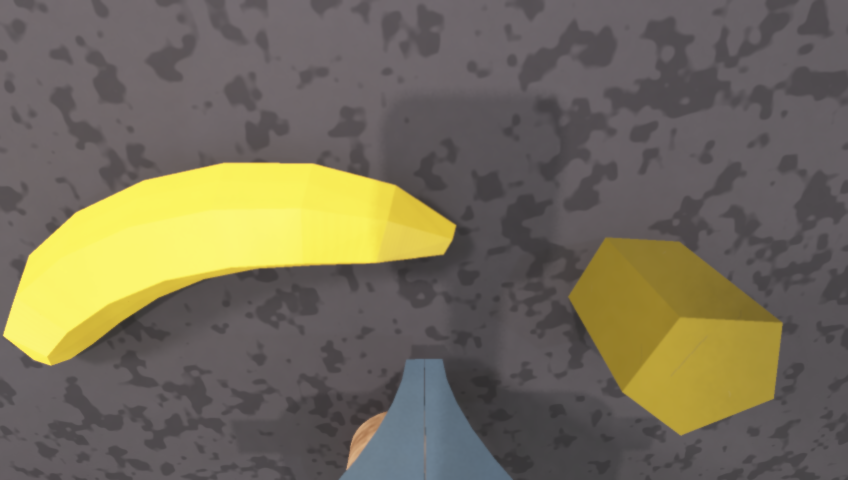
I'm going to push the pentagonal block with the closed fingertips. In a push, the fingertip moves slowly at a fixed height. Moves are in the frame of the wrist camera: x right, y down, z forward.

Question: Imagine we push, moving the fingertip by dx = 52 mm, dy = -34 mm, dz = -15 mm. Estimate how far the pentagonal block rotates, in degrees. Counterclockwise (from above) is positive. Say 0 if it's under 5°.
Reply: -45

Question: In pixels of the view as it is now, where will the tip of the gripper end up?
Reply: [631, 258]

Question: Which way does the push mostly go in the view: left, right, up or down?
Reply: right

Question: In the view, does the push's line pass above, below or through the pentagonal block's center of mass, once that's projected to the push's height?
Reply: Above it
